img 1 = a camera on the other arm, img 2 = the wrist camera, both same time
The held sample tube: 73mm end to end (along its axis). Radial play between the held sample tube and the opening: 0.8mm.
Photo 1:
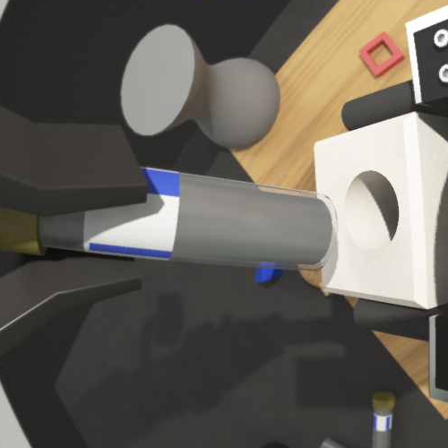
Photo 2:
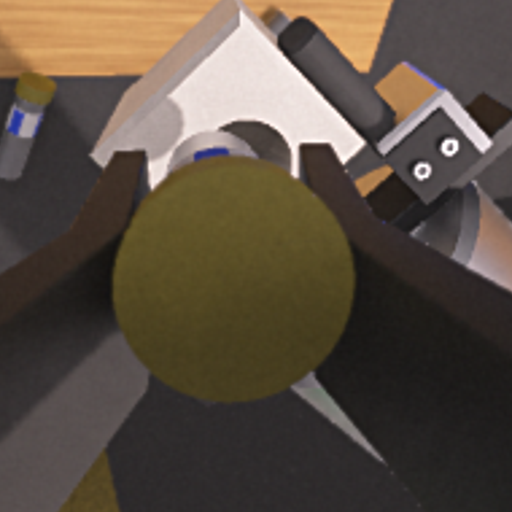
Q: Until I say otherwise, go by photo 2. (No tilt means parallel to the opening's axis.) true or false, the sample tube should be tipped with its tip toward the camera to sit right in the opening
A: true

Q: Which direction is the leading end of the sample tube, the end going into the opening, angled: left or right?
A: left

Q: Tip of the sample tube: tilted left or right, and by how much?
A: Left by 2°

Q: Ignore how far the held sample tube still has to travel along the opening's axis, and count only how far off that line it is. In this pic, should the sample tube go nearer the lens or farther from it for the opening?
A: Farther

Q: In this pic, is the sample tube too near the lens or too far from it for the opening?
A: Too near

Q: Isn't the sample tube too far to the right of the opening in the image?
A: No
